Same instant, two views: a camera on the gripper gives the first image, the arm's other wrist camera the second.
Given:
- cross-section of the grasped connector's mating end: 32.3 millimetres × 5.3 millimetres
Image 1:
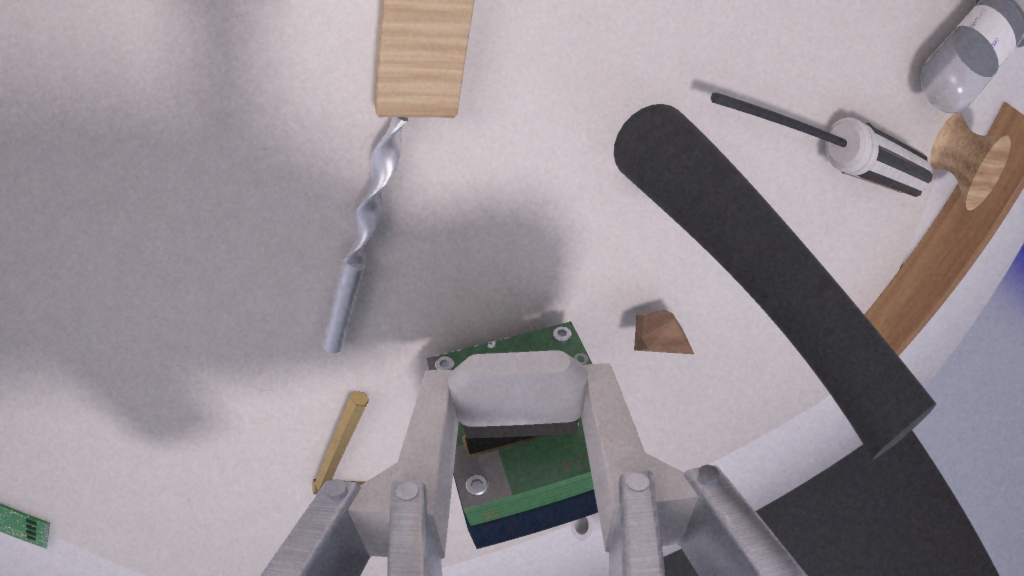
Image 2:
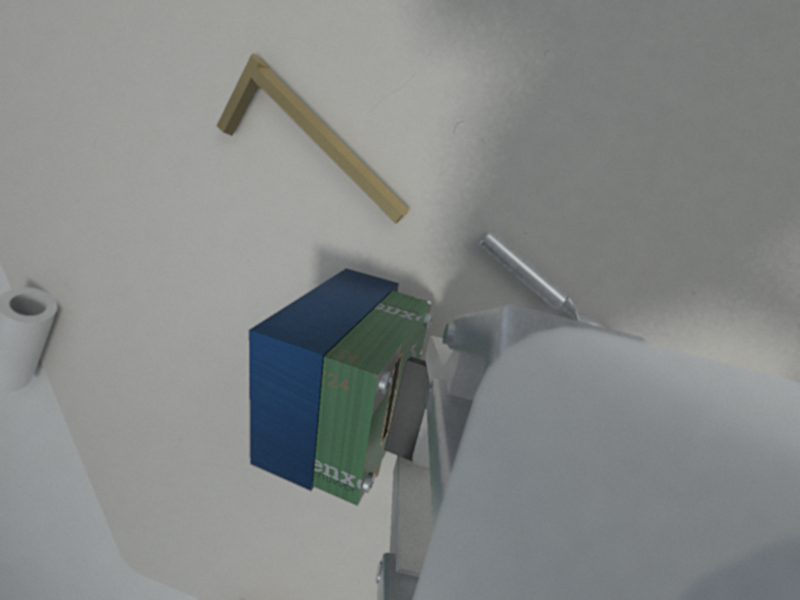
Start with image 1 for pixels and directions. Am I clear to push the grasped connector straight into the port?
No. Roll the grasped connector 15 deg counterclockwise, as seen from its rear end. Then guide it straight in.
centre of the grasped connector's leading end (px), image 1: (521,428)
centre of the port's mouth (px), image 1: (520,431)
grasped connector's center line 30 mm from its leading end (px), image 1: (517,370)
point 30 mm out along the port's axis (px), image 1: (517,374)
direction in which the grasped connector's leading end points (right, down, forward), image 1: [0.05, 0.71, 0.70]
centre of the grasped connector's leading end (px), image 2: (396,403)
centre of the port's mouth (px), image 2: (391,400)
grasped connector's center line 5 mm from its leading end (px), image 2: (411,408)
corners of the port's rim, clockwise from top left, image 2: (401,354), (387,432), (381,443), (395,363)
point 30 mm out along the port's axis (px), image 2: (479,432)
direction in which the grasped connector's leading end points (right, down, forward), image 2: [-0.93, -0.27, 0.25]
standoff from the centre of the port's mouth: 2.2 mm
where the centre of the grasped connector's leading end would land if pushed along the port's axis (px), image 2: (390,401)
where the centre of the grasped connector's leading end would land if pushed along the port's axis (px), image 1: (521,432)
